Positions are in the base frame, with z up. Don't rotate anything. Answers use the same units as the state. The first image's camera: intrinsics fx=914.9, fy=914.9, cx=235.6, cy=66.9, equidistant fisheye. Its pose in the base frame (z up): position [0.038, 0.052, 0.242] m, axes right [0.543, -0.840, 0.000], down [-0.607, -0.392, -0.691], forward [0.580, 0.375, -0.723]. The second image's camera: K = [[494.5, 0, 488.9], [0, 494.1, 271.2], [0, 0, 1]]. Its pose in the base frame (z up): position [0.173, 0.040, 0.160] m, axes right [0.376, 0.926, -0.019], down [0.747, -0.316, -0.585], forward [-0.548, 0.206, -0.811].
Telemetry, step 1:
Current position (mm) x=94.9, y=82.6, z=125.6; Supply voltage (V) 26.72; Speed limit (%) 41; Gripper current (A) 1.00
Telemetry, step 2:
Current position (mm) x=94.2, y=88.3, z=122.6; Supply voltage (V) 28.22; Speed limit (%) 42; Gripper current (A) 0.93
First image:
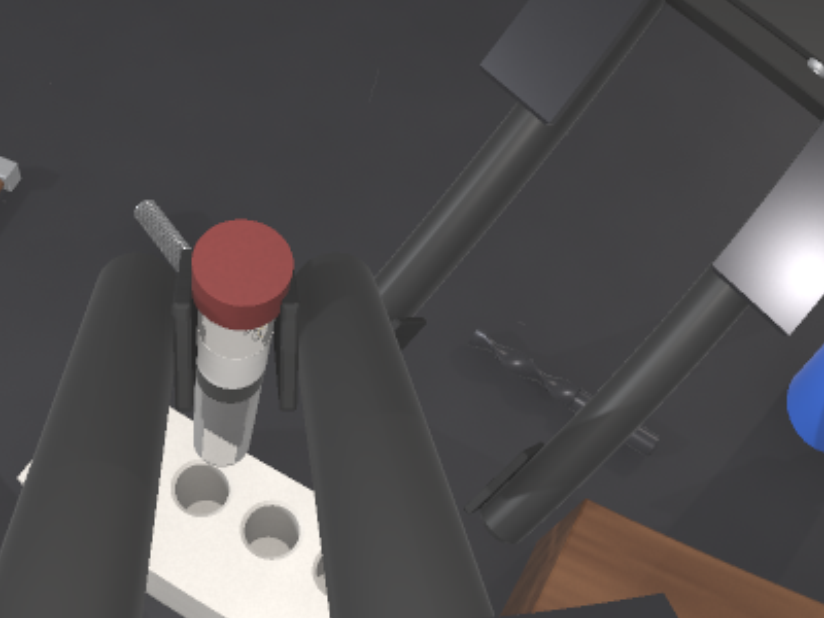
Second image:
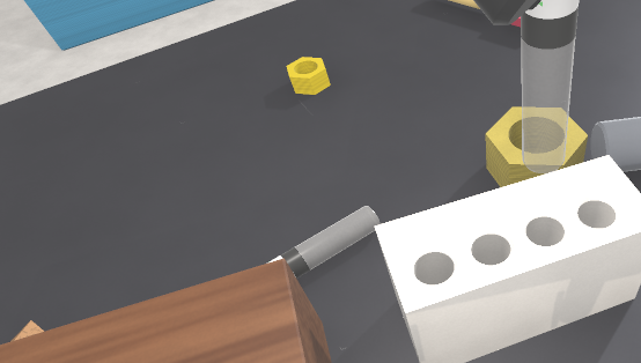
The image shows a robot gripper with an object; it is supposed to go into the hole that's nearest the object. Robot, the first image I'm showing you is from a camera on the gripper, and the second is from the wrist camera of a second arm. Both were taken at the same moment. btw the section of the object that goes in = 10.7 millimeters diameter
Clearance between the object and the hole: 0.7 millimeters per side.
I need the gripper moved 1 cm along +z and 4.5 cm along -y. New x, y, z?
x=94.2, y=43.3, z=132.6

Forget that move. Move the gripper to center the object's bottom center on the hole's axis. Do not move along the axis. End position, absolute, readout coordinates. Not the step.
x=92.0, y=92.4, z=122.6
